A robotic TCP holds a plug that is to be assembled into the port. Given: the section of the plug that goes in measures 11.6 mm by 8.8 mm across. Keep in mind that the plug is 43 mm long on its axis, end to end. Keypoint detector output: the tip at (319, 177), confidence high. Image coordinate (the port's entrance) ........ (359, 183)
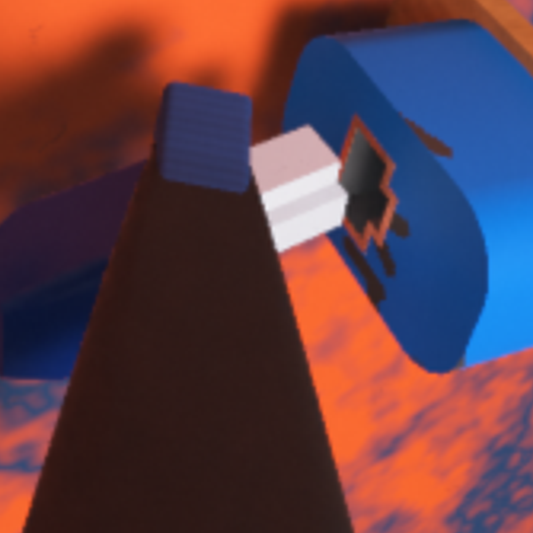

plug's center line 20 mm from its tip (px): (177, 236)
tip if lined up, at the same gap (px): (328, 189)
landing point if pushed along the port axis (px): (350, 171)
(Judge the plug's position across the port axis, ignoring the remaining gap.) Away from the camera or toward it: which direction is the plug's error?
Away from the camera.
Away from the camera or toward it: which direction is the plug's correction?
Toward the camera.
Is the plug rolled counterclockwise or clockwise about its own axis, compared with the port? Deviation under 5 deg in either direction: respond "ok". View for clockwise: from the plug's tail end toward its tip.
ok
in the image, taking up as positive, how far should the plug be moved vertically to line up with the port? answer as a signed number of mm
-1.6 mm
